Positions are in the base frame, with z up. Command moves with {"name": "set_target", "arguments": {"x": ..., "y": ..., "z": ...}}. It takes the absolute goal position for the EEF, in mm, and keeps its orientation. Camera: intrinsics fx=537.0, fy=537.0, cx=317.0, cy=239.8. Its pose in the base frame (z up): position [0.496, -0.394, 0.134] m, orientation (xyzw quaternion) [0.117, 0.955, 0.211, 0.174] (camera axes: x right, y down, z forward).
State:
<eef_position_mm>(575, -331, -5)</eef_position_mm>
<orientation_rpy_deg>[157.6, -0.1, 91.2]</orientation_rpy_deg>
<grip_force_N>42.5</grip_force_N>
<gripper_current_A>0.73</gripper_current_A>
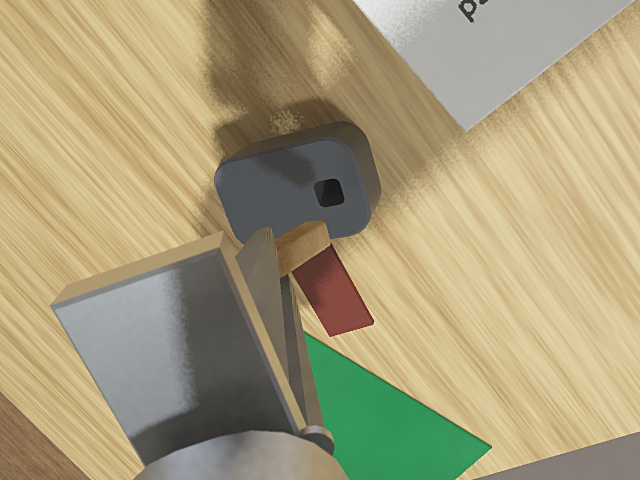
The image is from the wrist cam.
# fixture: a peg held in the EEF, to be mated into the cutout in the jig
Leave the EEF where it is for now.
{"name": "set_target", "arguments": {"x": 575, "y": -331, "z": -5}}
